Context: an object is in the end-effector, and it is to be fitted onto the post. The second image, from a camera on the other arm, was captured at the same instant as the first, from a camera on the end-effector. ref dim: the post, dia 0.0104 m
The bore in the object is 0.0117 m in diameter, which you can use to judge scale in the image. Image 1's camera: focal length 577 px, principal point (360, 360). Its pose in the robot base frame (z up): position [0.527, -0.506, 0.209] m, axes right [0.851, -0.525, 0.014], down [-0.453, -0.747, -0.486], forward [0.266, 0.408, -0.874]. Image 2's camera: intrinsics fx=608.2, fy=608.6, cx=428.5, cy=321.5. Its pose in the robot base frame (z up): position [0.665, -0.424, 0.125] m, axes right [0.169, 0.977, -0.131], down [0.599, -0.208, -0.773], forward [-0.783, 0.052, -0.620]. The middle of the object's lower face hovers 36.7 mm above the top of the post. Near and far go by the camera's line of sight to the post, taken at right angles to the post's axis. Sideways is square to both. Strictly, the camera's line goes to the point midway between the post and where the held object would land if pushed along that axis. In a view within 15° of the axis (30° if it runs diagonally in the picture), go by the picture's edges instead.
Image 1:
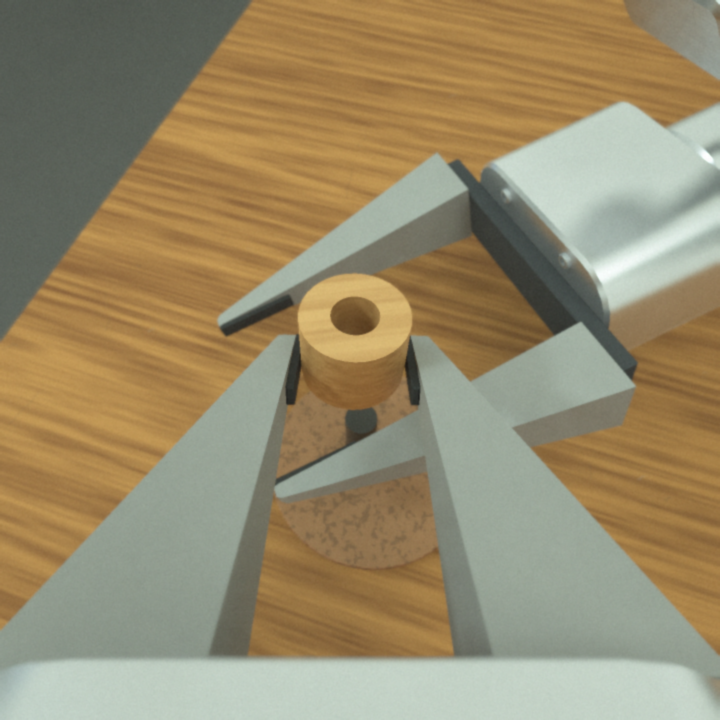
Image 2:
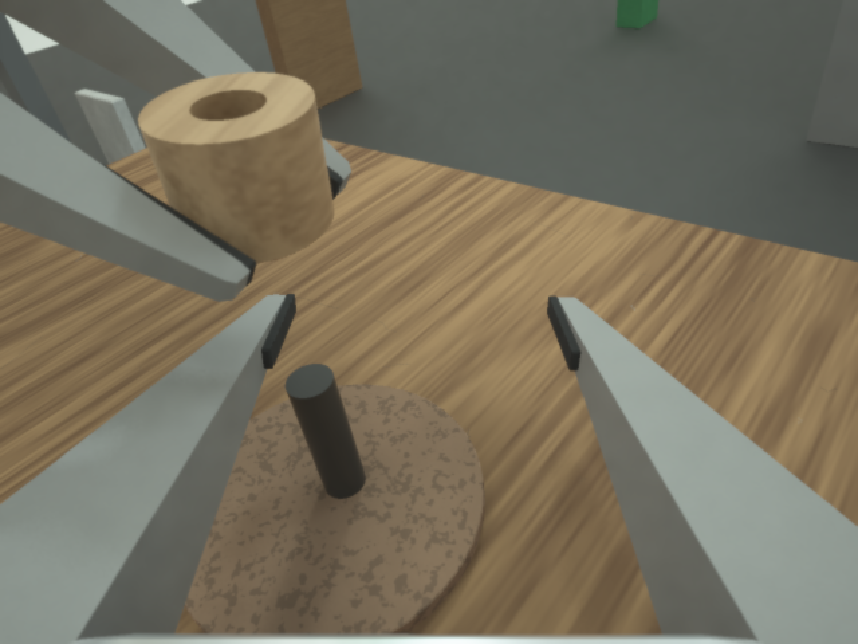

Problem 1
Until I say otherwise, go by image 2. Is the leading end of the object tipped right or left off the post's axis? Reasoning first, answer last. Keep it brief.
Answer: Leading end at (259, 220)
20 mm back along its center line: (230, 110)
If it were straight, that would be at (221, 108)
The difference has a component of 7.8 px right
At about 6.56 px/mm, that's 7.8 / 6.56 = 1.2 mm
Its tail end leans asin(1.2 / 20) = 3° that way, so its leading end points left
Final answer: Left
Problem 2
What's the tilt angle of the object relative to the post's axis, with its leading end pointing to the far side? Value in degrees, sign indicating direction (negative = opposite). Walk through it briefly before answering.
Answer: Leading end at (259, 220)
20 mm back along its center line: (230, 110)
If it were straight, that would be at (221, 108)
The difference has a component of 3.4 px to the near side
At about 1.93 px/mm, that's 3.4 / 1.93 = 1.8 mm
Its tail end leans asin(1.8 / 20) = 5° that way, so its leading end points to the far side
Final answer: 5
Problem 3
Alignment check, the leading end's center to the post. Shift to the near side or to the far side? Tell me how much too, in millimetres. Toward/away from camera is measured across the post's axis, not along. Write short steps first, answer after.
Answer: Image 2: leading end at (259, 220), post at (309, 380)
Image 1: leading end at (352, 366), post at (361, 418)
Let g be the gap along the axis, d the offset away from image 2's camera, and s the offset to the right in image 2
s ≈ 1.1 mm
In image 2 it looks 29.6 mm out along the axis: 0.76 g + 0.65 d = 29.6
In image 1 it looks 13.4 mm out along the axis: 0.4 g - 0.65 d + 0.64 s = 13.4
Solving: g = 36.5 mm, d = 2.9 mm
Final answer: 2.9 mm to the near side
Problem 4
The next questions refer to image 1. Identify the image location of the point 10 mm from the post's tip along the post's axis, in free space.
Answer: (361, 405)
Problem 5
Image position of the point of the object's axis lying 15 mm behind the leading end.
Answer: (354, 331)
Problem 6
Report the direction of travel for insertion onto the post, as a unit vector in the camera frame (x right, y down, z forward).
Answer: [-0.01, 0.49, 0.87]
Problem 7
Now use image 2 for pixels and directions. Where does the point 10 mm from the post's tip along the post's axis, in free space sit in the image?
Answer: (296, 344)
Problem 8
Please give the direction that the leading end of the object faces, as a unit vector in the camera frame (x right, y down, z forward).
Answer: [0.04, 0.74, 0.67]
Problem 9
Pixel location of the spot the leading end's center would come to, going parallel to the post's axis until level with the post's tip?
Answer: (311, 370)
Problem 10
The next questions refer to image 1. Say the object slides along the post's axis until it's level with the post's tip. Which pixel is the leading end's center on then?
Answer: (352, 421)
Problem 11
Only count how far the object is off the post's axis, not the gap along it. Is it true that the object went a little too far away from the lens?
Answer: No
